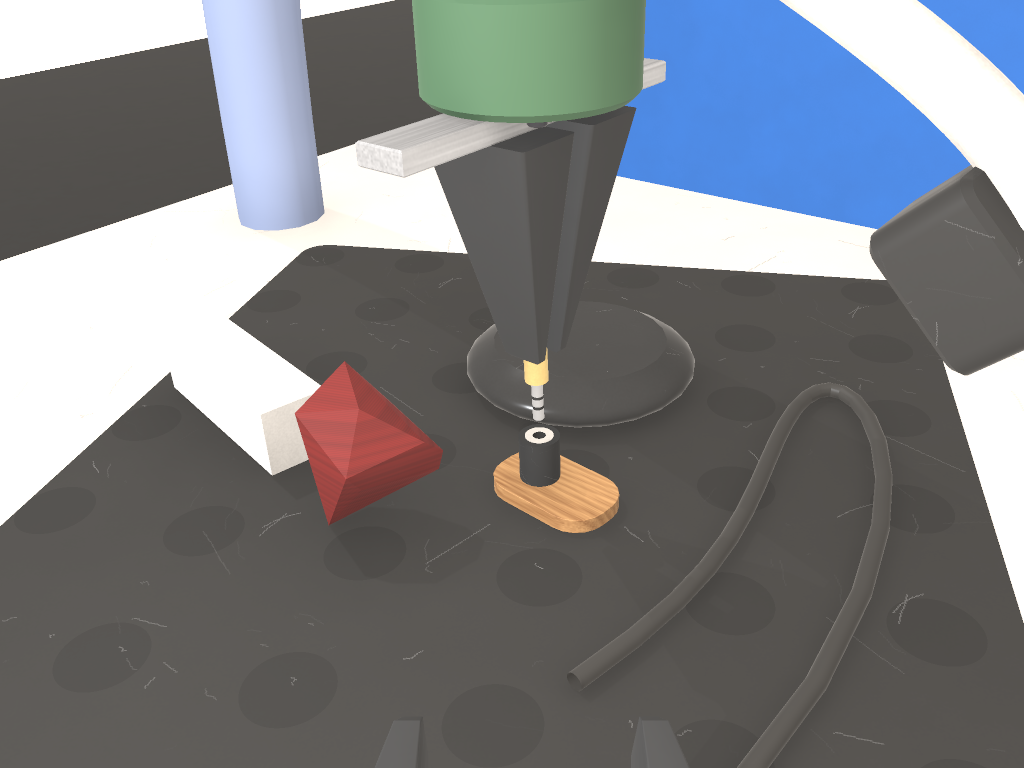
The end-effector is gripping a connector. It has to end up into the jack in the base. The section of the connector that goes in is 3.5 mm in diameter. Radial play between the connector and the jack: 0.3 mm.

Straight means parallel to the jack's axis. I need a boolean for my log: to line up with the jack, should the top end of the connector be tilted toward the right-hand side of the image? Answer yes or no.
yes
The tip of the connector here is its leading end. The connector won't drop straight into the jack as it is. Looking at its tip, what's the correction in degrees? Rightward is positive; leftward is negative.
-1.6°
